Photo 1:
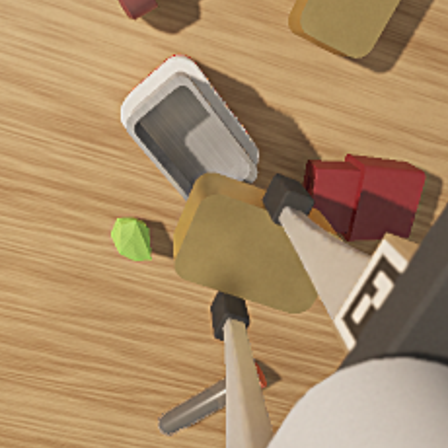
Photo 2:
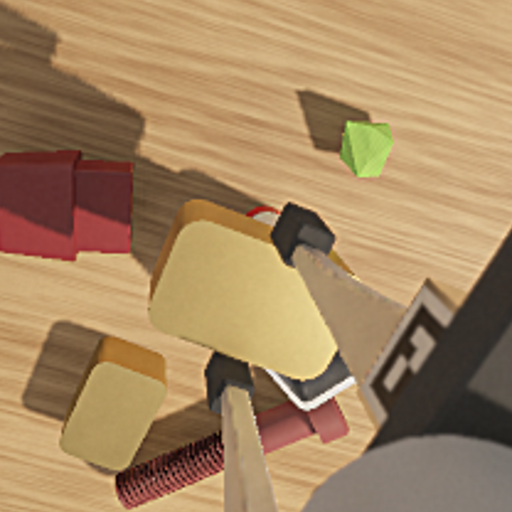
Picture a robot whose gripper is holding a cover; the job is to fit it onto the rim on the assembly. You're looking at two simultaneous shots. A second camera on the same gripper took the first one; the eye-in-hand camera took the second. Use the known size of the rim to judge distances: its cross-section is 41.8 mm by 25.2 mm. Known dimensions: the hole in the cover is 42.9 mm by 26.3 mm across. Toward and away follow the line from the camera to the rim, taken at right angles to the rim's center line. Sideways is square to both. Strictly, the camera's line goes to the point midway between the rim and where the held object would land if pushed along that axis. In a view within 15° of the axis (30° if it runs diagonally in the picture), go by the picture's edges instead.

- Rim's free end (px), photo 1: (193, 150)
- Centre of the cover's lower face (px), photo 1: (248, 229)
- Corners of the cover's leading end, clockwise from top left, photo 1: (201, 166), (330, 214), (289, 285), (168, 244)
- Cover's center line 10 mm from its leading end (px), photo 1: (253, 243)
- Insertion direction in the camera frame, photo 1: [0.00, -0.41, 0.91]
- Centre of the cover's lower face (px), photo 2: (245, 274)
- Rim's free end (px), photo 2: (301, 345)
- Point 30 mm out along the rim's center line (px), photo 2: (328, 408)
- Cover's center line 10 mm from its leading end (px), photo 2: (250, 288)
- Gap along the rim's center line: 6.1 mm
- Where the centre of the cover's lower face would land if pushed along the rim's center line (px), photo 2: (242, 265)
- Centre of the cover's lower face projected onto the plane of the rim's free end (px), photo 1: (245, 222)
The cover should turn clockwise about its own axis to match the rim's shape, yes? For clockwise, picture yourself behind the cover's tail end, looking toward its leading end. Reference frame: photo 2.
Yes
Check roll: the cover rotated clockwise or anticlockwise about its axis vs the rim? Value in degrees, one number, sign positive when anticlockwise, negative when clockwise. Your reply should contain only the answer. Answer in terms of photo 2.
30
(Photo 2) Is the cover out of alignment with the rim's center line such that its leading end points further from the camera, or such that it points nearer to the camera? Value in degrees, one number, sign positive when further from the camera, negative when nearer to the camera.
2
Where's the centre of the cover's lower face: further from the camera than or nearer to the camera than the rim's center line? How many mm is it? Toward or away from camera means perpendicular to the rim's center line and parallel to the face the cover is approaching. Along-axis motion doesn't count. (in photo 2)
30.6 mm nearer
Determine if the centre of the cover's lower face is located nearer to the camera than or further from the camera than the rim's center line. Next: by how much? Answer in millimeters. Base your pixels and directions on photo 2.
30.6 mm nearer
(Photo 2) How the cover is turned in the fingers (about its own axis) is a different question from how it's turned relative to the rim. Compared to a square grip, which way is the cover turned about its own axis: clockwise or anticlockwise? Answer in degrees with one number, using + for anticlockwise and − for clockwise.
0
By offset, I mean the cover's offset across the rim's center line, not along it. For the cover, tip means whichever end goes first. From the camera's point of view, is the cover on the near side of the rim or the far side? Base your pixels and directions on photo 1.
The far side.
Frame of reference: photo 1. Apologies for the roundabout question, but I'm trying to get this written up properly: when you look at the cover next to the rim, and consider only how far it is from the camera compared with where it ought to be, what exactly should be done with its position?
Move it closer to the camera
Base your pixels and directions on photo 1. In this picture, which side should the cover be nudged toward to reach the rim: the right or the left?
It should be nudged toward the left.
